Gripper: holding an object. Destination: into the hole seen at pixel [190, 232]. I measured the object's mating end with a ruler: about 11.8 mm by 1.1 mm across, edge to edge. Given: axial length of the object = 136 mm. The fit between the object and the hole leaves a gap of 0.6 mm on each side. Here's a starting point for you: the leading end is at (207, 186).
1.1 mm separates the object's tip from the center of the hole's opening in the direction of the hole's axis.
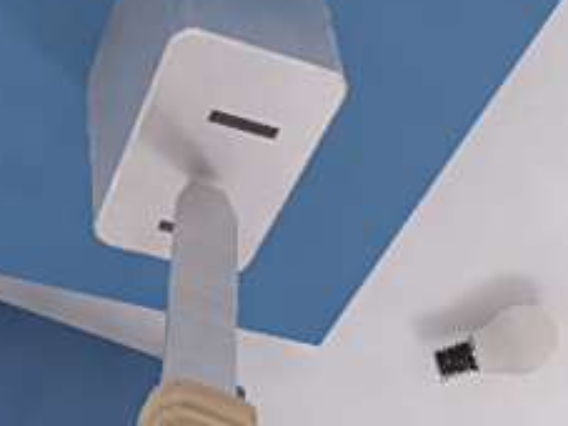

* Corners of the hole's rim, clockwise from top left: (161, 219), (223, 235), (218, 244), (156, 229)
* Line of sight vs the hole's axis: 41°
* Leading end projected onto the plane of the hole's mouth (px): (207, 182)
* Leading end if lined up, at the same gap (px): (190, 236)
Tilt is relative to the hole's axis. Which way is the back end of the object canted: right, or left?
It's canted left.
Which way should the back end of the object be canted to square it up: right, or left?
It should be canted right.
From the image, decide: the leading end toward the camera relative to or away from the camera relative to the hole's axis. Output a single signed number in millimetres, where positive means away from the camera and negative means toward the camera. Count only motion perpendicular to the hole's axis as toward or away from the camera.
-11
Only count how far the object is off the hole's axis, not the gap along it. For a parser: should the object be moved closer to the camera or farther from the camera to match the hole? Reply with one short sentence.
It should be moved farther from the camera.
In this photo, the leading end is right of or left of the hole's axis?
Right
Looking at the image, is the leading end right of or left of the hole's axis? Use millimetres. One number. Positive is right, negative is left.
4
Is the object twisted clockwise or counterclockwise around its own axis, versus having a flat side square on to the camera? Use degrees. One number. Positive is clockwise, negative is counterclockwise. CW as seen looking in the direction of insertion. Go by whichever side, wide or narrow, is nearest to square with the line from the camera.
22
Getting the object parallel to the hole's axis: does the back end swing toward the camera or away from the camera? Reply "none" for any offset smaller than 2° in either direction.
Away
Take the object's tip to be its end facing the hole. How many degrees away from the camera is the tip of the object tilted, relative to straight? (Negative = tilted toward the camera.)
10°
